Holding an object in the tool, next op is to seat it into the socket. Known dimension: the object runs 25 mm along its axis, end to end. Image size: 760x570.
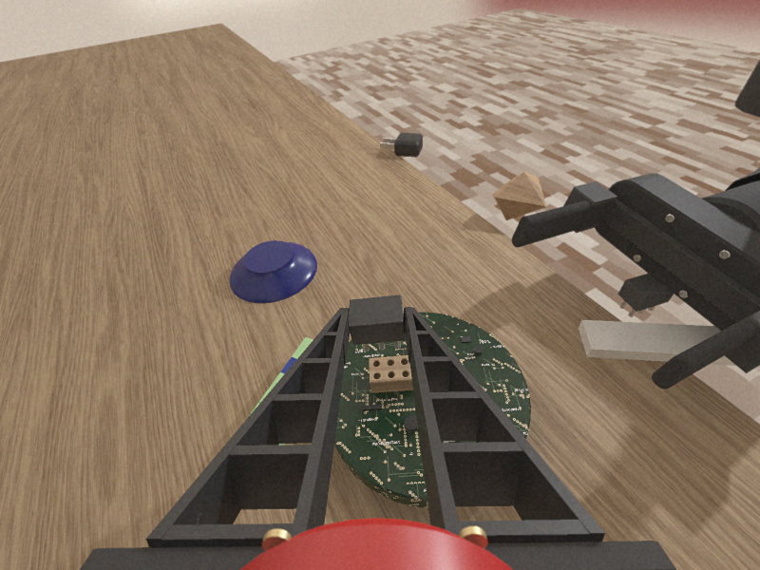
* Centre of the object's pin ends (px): (381, 341)
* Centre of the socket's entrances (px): (390, 368)
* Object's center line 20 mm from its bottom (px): (376, 316)
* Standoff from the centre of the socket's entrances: 26.9 mm
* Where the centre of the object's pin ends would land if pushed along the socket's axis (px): (385, 369)
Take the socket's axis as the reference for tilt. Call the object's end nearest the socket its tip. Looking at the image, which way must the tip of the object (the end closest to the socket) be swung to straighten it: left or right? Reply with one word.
left
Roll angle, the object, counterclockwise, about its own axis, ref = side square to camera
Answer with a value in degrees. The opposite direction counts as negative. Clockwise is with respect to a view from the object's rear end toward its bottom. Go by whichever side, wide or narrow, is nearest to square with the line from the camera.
-9
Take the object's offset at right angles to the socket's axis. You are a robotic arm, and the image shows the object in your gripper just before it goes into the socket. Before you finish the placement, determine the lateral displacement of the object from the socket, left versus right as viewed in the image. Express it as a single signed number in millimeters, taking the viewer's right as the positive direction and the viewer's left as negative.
-3.3 mm
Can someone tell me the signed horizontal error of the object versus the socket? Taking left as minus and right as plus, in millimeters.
-3.3 mm
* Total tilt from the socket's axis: 4°
